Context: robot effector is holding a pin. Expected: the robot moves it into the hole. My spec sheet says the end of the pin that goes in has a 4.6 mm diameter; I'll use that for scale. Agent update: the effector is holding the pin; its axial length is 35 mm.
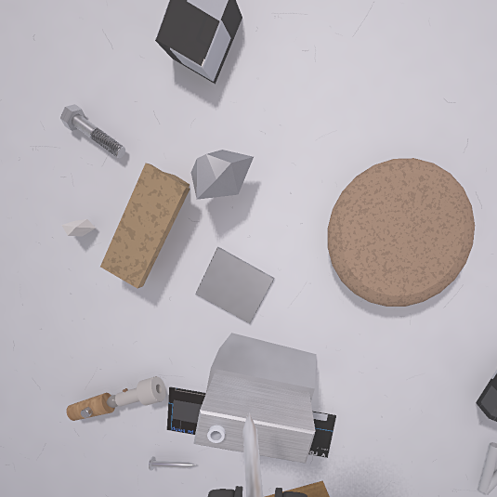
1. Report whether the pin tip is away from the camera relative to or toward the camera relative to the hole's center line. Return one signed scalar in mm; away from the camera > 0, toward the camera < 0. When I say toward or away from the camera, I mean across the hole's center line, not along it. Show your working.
Leading end at (248, 413), hole at (215, 435)
Gap along the axis ≈ 33.2 mm
Pushed straight in, it lands at (255, 370)
Its miss has a component of 71.6 px toward the camera
Scale that way ≈ 2.04 px/mm
Offset = 71.6 / 2.04 = 35.1 mm
So: -35.1
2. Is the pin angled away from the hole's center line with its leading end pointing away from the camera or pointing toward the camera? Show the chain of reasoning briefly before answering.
Leading end at (248, 413)
20 mm back along its center line: (252, 468)
If it were straight, that would be at (242, 451)
The difference has a component of 17.7 px away from the camera
At about 2.95 px/mm, that's 17.7 / 2.95 = 6.0 mm
Its rear end leans asin(6.0 / 20) = 17° that way, so its leading end points toward the camera
So: toward
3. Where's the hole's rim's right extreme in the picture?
(221, 436)
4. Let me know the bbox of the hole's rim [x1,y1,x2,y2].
[210, 431, 221, 440]
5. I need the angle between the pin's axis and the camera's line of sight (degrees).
51°
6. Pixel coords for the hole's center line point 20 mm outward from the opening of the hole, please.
(207, 466)
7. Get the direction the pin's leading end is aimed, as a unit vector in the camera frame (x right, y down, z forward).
[-0.17, -0.60, 0.78]
